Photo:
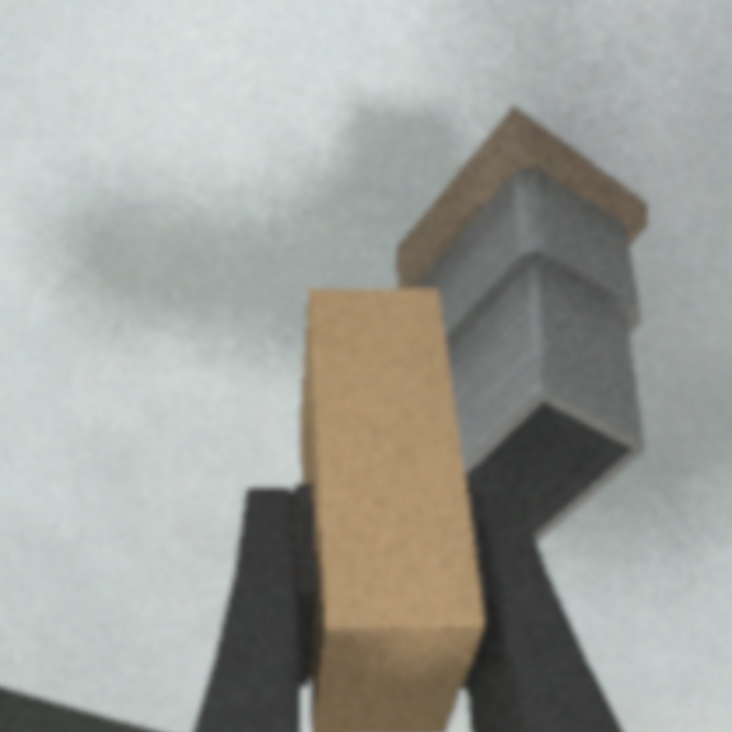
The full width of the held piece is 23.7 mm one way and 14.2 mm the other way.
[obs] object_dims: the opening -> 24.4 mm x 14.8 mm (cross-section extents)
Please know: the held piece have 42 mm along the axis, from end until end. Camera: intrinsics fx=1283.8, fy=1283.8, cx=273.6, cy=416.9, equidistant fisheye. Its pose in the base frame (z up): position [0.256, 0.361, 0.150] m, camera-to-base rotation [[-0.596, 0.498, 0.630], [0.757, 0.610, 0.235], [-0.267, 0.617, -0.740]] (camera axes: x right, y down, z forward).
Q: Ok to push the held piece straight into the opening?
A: No. Swing the held piece's back end 7° to the left and 7° toward the viewer, pivoting on its tip. Twist it 27° clockwise, as seen from its back end. Shift the held piece 21 mm to the right and 23 mm away from the viewer. Then slide it straight in.

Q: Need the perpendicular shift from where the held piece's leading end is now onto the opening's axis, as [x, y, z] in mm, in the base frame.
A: [3.7, 30.5, -5.5]

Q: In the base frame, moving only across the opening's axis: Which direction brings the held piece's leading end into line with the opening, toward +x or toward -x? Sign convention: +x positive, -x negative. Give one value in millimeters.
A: 4

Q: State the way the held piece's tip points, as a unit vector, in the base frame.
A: [0.02, -0.34, -0.94]

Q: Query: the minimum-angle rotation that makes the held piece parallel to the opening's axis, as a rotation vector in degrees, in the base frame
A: [10, 0, 0]

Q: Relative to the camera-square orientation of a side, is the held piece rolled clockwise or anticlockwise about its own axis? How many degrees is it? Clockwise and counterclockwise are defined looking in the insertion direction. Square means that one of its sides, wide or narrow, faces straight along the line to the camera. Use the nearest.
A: clockwise, 8°
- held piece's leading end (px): [364, 360]
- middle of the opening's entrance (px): [530, 479]
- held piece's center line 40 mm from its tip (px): [389, 669]
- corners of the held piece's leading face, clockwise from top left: [308, 287], [437, 289], [413, 424], [298, 424]
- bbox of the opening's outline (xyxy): [430, 400, 634, 548]
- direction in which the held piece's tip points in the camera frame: [-0.02, -0.78, 0.63]
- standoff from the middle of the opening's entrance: 3 mm
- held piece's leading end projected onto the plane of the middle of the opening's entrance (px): [366, 340]
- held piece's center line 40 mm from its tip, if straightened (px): [338, 645]
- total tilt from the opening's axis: 10°
